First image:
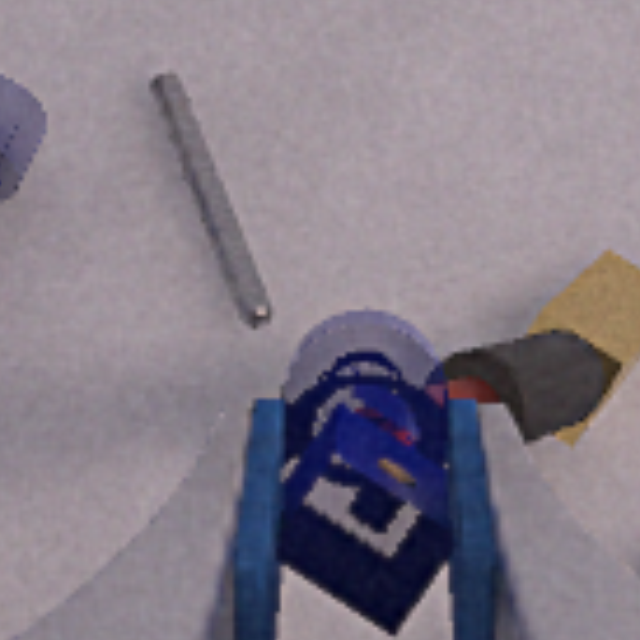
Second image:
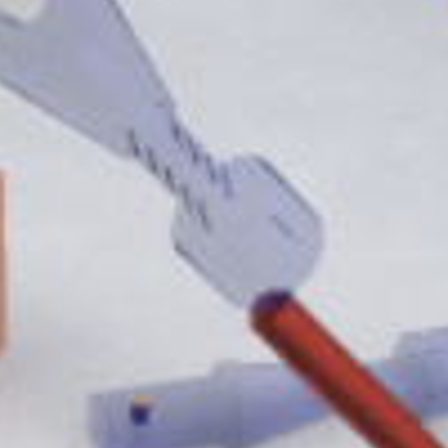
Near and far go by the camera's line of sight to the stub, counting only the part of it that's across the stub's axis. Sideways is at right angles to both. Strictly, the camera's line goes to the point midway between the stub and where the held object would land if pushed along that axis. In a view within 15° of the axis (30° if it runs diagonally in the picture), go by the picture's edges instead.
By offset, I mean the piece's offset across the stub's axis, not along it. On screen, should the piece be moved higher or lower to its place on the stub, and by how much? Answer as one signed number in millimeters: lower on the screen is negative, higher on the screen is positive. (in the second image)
-5.1 mm

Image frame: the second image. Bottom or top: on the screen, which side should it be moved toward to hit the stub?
bottom

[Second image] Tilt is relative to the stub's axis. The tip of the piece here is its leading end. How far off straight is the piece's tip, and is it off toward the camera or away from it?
17.4°, away from the camera

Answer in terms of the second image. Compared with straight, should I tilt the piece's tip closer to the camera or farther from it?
Closer to the camera.

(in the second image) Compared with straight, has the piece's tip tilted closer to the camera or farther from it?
Farther from the camera.
